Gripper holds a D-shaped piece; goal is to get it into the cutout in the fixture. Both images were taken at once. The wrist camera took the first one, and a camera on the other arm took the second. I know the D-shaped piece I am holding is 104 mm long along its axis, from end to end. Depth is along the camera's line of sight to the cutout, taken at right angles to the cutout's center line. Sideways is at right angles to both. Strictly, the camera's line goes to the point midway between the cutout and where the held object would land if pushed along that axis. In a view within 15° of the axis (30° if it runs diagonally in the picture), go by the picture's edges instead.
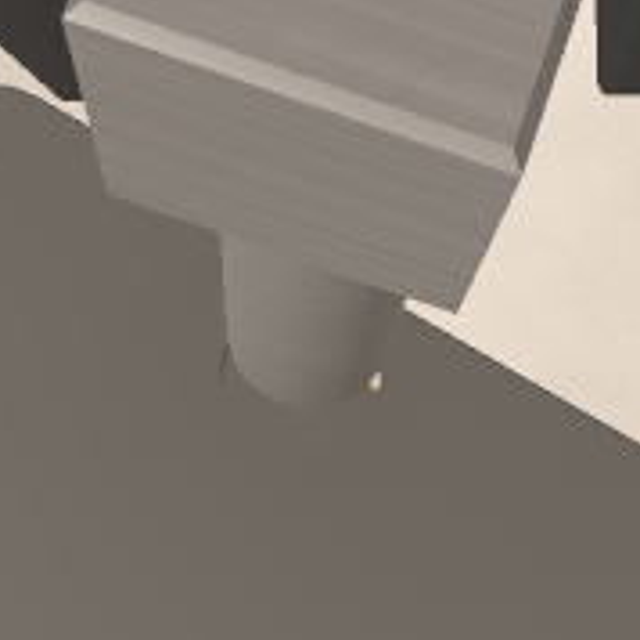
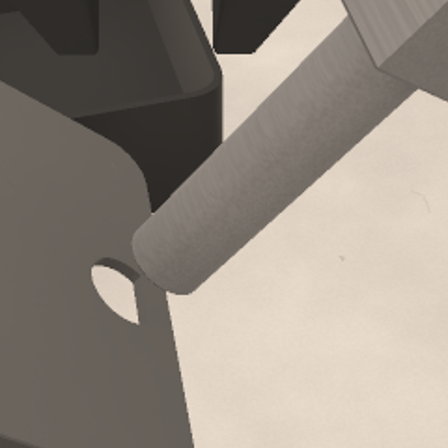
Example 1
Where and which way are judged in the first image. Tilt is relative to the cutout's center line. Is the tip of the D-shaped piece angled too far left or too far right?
Too far left
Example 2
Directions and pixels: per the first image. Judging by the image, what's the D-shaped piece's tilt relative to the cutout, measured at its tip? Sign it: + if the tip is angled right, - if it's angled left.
-3°
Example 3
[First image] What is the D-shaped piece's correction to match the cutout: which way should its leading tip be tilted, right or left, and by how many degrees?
Right, 3 degrees
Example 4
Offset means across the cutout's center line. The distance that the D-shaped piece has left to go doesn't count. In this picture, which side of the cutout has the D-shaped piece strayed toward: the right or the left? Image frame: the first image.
It has strayed toward the right.
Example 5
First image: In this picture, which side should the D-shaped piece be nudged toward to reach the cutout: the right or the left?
It should be nudged toward the left.
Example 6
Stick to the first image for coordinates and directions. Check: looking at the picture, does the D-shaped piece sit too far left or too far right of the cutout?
Too far right
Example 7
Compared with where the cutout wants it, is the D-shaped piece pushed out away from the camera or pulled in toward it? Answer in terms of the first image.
Pushed out
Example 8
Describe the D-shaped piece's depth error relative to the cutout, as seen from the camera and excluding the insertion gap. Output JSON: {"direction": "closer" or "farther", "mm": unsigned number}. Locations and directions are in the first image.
{"direction": "farther", "mm": 1.4}
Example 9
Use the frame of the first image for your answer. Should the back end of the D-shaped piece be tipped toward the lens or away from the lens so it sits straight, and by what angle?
Away from the lens, 5°
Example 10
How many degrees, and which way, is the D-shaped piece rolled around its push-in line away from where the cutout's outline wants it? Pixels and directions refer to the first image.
13° counterclockwise.
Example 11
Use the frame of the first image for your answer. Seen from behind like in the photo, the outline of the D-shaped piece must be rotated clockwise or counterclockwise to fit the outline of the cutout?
clockwise
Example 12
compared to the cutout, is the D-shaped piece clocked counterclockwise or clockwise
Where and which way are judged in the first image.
counterclockwise
